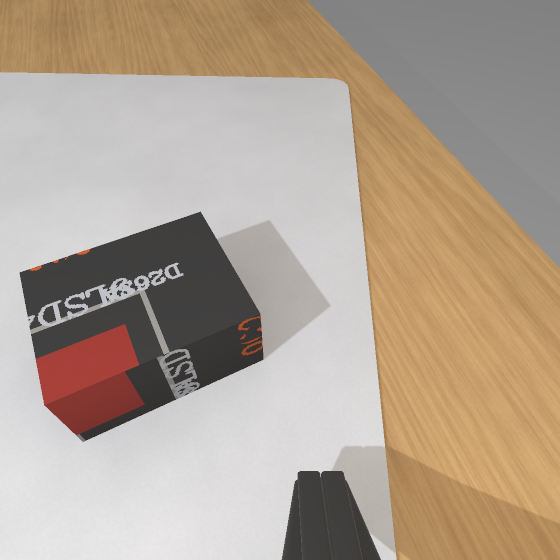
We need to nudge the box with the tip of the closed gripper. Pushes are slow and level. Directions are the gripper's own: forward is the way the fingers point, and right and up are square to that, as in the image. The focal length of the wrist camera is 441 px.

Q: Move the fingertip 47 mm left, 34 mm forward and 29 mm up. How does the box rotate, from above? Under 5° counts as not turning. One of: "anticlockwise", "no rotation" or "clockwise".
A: no rotation

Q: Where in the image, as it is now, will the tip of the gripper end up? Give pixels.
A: (166, 342)

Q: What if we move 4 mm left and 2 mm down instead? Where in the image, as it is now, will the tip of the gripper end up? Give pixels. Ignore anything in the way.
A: (303, 499)

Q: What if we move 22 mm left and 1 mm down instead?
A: (237, 495)
